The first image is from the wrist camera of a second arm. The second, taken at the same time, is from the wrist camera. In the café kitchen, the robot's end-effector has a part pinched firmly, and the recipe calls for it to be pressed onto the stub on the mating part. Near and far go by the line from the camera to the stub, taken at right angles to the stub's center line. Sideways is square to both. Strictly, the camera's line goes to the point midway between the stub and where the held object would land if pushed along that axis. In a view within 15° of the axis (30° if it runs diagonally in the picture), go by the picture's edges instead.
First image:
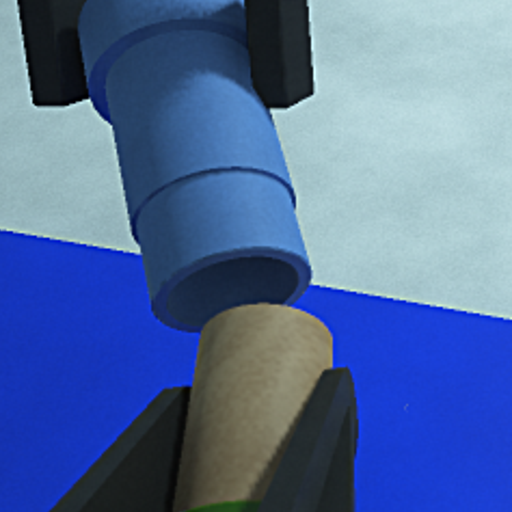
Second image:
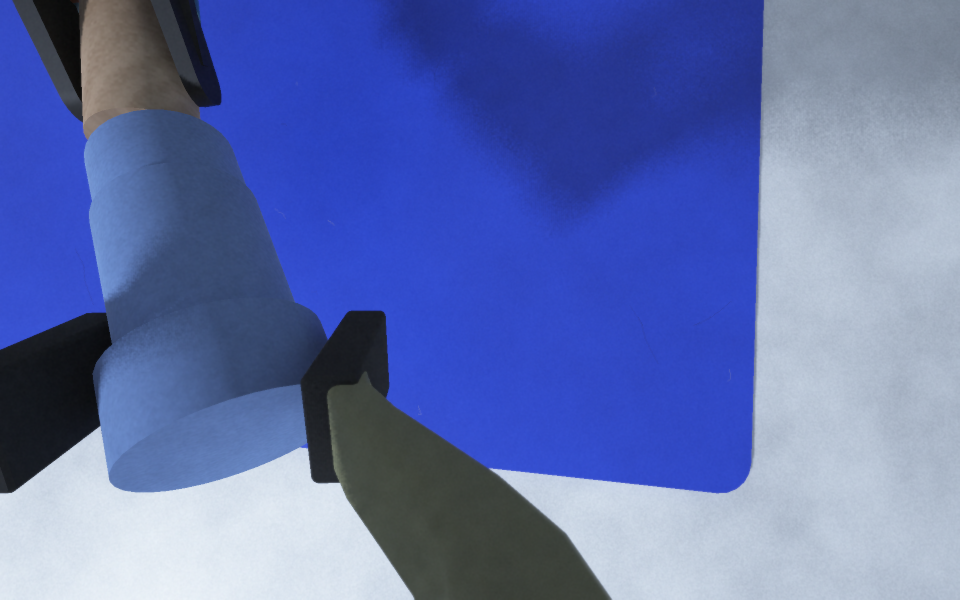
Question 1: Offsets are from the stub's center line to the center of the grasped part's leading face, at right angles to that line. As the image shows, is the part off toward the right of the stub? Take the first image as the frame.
No
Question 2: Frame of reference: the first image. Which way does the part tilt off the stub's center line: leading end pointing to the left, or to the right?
Right
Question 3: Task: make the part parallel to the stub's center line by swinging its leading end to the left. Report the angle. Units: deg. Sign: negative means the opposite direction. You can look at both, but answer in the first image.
+17.1
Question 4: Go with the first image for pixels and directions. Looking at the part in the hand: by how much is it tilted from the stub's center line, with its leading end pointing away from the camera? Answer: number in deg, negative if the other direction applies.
+6.7
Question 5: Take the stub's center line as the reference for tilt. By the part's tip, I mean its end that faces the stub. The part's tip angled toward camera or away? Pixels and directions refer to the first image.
away
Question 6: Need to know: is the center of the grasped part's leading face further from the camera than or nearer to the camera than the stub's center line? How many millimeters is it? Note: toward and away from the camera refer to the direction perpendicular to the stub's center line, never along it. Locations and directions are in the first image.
1.3 mm nearer
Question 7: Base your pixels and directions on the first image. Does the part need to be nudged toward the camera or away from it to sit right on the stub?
Away from it
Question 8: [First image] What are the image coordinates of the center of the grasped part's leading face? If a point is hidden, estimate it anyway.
(234, 293)
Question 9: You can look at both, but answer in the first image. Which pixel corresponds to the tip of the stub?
(267, 343)
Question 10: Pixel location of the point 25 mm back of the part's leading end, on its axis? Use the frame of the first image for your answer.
(205, 173)
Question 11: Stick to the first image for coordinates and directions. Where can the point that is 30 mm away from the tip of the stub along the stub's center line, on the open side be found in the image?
(280, 206)
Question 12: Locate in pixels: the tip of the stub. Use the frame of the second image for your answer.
(146, 139)
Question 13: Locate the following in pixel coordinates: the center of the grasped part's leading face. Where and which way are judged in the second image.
(165, 162)
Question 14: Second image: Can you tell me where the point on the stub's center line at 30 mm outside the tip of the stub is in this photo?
(155, 270)
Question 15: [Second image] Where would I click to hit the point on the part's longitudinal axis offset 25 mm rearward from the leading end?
(192, 256)
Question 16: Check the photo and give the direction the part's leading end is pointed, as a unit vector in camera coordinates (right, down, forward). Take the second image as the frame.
[-0.46, -0.81, 0.38]
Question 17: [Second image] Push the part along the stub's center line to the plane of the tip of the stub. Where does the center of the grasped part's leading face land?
(163, 126)
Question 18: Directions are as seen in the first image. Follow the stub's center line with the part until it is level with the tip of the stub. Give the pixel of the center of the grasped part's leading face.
(229, 336)
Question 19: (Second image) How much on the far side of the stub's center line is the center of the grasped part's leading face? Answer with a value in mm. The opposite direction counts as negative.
-5.3
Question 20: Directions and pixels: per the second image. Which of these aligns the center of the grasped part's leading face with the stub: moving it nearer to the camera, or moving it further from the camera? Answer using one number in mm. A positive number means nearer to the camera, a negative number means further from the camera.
-5.3
